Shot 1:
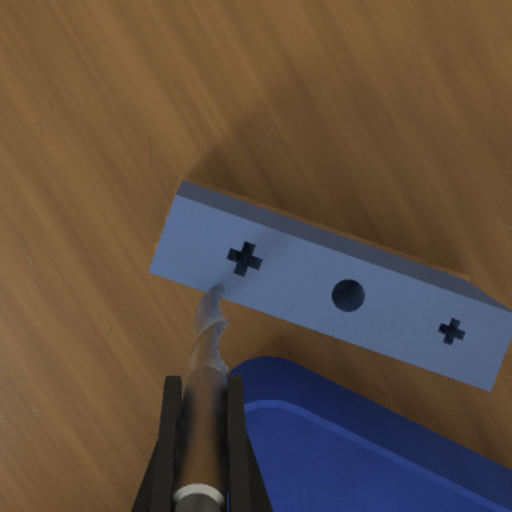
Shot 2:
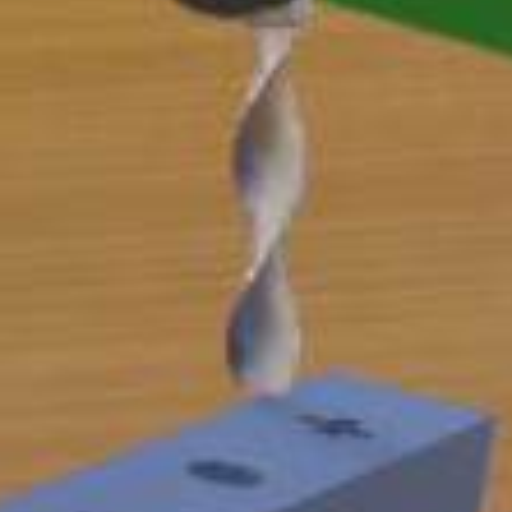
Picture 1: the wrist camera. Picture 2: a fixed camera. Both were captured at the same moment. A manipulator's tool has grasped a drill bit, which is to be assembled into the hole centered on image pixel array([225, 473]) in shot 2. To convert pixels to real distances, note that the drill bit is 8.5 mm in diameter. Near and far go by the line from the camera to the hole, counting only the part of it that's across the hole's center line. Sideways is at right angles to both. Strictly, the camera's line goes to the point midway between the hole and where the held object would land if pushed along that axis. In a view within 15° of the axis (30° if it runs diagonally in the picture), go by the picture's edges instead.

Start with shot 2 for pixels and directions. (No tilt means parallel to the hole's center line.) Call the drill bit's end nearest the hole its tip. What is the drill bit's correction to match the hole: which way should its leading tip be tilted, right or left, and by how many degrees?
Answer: Left, 8 degrees
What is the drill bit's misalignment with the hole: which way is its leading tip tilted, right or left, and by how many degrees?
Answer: Right, 8 degrees
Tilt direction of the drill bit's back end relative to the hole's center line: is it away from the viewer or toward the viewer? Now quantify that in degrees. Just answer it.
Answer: 2° away
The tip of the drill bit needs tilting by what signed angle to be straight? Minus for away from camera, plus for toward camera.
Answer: -2°
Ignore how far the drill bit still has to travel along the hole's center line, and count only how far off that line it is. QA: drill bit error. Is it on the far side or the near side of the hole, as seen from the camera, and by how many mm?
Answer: Far side, 35 mm
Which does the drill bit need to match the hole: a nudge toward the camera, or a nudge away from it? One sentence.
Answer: It needs a nudge toward the camera.
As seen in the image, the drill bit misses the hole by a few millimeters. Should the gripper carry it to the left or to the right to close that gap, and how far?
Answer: To the left, 2 mm
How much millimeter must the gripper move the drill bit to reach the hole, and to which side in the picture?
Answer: 2 mm to the left
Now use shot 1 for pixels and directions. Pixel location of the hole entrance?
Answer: x=348, y=295
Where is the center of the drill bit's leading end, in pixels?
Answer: x=212, y=296
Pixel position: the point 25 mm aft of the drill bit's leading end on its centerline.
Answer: x=209, y=342
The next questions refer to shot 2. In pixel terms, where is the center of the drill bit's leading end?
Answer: x=260, y=387
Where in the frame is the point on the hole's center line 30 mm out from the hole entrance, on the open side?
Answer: x=269, y=208
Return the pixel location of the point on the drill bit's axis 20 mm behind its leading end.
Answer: x=265, y=215
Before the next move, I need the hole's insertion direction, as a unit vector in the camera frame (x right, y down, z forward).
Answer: [-0.15, 0.95, 0.29]
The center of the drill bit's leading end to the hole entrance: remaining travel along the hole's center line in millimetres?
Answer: 1 mm
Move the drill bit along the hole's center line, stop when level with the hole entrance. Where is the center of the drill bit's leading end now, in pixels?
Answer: x=259, y=393
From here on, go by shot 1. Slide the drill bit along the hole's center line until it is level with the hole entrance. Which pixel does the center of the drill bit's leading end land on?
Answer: x=212, y=295
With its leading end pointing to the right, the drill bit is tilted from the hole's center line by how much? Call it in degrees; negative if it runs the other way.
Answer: 4
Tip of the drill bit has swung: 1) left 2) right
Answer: 2
